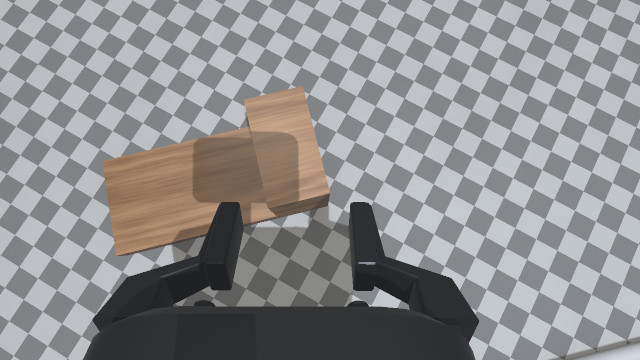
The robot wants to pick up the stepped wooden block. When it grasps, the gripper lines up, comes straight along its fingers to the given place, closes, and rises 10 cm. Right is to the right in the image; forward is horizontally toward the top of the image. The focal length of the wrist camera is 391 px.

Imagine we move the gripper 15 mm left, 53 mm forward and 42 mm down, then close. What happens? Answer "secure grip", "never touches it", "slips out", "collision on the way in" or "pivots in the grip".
collision on the way in

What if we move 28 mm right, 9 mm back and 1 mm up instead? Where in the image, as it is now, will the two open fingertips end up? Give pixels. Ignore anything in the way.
[319, 241] and [429, 242]
